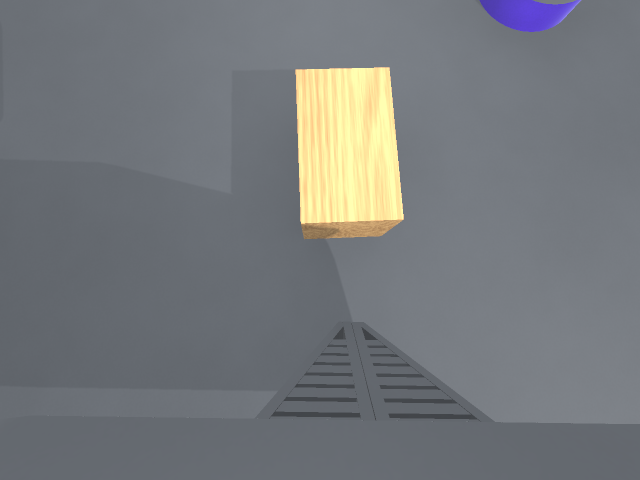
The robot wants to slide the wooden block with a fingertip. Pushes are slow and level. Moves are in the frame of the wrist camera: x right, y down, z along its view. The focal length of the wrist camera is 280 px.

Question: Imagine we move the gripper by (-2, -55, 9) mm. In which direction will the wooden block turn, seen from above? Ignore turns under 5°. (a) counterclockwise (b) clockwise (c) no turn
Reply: c

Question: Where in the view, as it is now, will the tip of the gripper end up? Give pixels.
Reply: (342, 199)

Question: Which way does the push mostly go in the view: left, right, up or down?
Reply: up

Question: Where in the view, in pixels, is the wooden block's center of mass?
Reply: (342, 161)

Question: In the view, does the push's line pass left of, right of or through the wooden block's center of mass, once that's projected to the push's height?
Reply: Through it

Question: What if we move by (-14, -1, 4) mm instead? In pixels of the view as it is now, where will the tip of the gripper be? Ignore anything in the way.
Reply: (316, 327)

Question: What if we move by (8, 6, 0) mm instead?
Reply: (370, 346)
